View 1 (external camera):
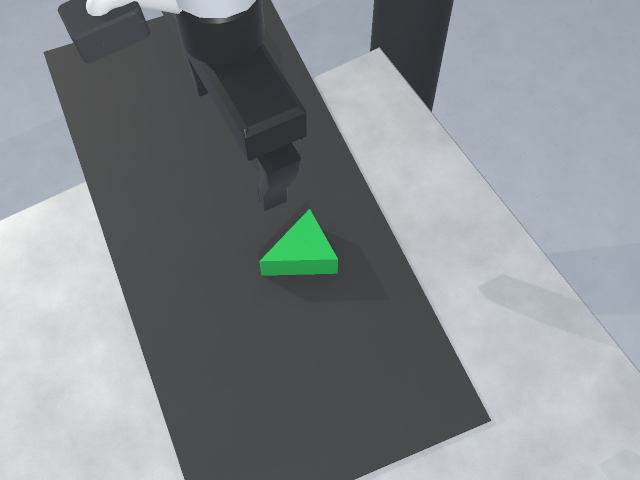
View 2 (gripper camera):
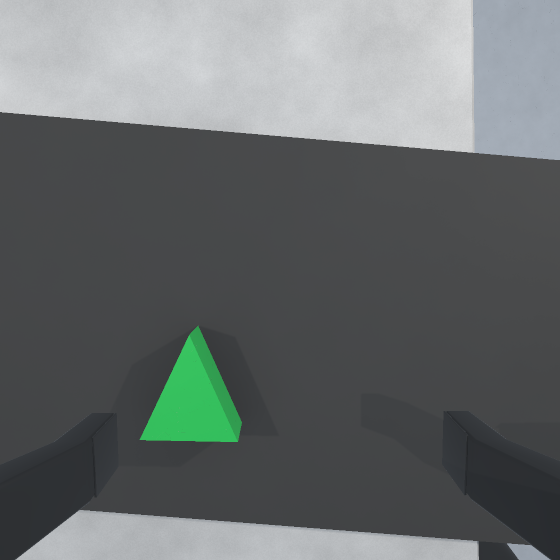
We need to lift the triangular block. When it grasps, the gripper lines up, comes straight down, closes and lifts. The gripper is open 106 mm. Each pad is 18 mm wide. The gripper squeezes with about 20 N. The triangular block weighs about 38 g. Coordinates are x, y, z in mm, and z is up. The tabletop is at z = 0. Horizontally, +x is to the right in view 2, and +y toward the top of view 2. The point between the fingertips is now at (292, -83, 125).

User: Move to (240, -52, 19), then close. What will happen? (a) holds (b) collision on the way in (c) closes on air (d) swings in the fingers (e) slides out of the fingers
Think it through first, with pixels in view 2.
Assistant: Open fingertips: (89, 302) and (282, 301)
Their height above the table: 19 mm
Way in: clear.
Between the pads: nothing. They close 8 mm to the side of it.
Answer: c

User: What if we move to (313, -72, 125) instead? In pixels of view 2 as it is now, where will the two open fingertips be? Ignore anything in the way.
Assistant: (182, 407) and (509, 405)

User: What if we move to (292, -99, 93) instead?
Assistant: (146, 444) and (413, 443)
